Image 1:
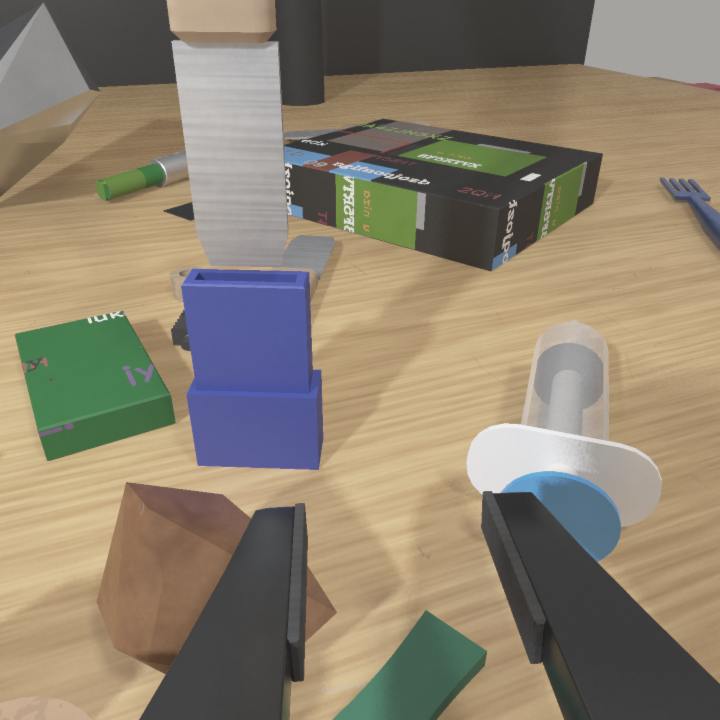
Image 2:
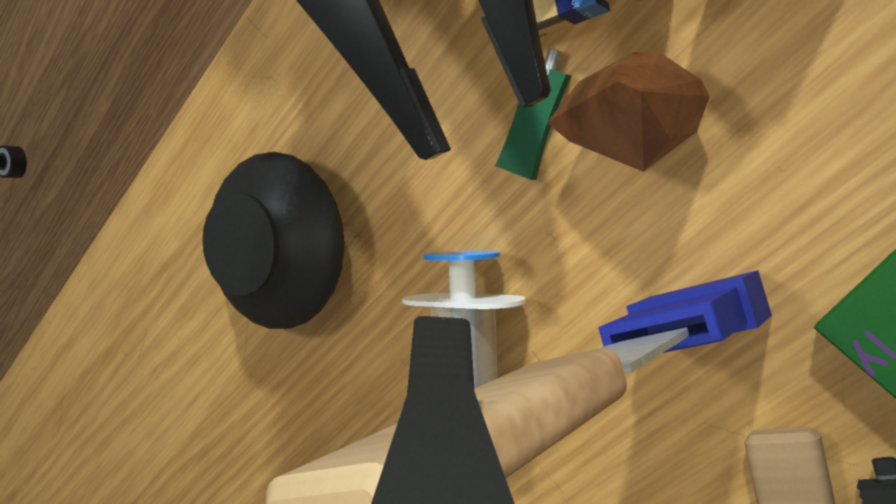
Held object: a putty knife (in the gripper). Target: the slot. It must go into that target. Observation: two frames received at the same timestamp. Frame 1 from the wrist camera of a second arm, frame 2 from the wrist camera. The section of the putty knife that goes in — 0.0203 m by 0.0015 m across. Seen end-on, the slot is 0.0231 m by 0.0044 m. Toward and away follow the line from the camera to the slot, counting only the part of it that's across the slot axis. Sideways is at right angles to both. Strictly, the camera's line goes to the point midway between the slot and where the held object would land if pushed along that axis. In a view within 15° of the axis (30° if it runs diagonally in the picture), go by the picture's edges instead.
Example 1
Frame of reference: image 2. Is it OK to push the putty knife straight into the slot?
Yes. It's lined up and straight, so guide it straight in.

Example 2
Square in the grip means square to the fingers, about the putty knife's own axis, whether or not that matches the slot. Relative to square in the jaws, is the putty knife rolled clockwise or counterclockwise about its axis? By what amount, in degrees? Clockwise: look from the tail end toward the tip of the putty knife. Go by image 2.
Counterclockwise, 30.0 degrees
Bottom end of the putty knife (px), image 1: (245, 265)
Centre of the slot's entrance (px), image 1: (246, 277)
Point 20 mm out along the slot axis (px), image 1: (238, 191)
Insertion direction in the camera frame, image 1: [-0.01, 0.85, 0.52]
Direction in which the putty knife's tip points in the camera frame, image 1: [-0.01, 0.85, 0.52]
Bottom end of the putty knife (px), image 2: (653, 336)
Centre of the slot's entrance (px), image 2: (657, 334)
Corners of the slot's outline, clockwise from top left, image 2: (609, 335), (703, 314), (709, 332), (614, 352)
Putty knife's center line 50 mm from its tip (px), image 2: (568, 383)
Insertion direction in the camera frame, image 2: [0.53, -0.07, 0.85]
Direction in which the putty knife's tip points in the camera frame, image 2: [0.53, -0.07, 0.85]
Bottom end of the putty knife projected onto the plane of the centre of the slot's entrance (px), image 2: (657, 334)
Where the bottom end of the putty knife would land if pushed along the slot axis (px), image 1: (246, 277)
